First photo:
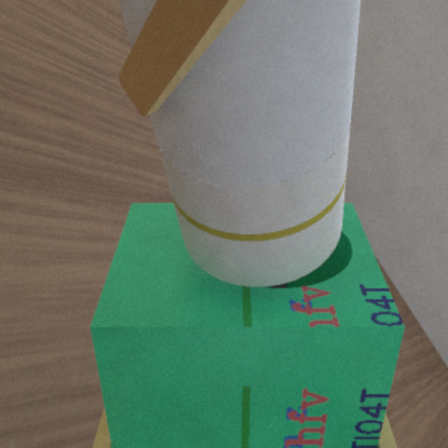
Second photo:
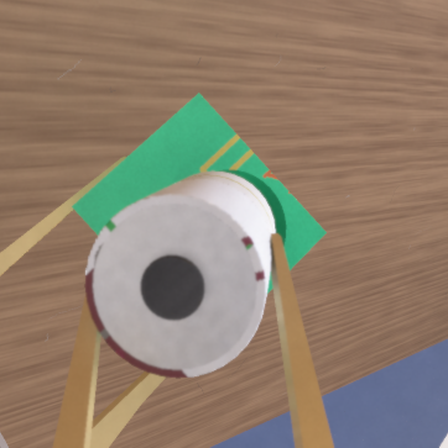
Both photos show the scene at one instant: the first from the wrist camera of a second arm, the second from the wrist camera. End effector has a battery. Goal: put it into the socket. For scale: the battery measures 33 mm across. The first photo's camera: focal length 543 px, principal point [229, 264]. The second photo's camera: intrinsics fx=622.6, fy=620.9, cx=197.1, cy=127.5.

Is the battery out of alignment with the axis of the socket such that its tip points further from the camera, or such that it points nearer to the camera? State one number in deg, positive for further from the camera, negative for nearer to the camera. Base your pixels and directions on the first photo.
20
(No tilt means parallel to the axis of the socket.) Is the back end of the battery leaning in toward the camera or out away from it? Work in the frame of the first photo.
toward
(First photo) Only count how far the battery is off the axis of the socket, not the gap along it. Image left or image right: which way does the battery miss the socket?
Image left
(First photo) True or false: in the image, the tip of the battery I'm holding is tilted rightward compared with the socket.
True
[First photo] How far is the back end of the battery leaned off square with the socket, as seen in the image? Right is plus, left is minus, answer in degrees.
-5°
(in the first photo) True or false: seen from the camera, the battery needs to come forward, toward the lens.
False
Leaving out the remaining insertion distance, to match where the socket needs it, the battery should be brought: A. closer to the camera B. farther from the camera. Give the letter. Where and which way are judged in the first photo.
B
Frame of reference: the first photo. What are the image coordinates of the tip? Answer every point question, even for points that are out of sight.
[261, 223]
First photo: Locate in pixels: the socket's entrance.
[275, 244]
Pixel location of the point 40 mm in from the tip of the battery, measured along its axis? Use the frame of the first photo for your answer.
[244, 45]
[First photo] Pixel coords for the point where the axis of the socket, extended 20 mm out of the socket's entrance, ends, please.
[279, 159]
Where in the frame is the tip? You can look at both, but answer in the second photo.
[214, 230]
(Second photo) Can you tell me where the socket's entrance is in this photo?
[229, 228]
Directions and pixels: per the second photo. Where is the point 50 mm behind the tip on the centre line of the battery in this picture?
[183, 272]
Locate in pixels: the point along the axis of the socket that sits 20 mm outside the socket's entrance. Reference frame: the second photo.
[247, 228]
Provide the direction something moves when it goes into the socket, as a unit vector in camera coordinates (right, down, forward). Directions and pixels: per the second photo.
[-0.17, 0.15, 0.97]
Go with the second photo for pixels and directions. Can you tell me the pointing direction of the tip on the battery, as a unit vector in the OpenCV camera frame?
[0.15, 0.00, 0.99]
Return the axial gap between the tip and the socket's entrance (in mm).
8 mm
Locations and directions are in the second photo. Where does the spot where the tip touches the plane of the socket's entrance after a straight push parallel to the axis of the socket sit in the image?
[209, 230]
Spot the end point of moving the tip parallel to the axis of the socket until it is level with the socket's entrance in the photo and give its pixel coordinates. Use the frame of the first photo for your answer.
[259, 255]
